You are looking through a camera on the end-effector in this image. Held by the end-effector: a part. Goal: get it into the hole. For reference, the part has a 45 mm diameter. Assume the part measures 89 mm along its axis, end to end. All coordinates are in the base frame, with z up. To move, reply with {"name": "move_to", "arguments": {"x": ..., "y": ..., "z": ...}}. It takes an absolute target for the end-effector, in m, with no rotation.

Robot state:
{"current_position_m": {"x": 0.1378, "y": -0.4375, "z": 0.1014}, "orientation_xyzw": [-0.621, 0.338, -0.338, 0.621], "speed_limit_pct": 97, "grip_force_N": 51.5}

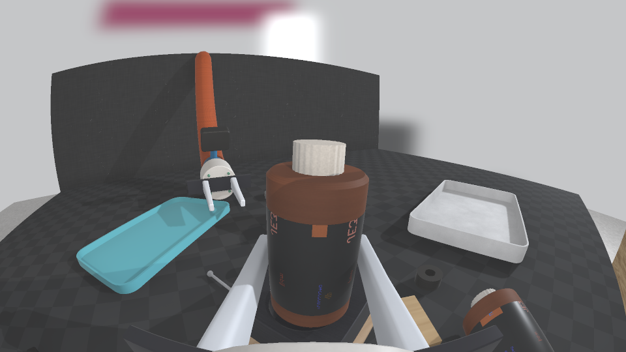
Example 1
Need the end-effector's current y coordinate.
-0.4375
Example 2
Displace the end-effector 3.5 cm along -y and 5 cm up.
{"name": "move_to", "arguments": {"x": 0.1378, "y": -0.4725, "z": 0.1514}}
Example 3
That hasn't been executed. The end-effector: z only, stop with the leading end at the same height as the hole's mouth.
{"name": "move_to", "arguments": {"x": 0.1378, "y": -0.4375, "z": 0.0944}}
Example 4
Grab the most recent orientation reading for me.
[-0.621, 0.338, -0.338, 0.621]
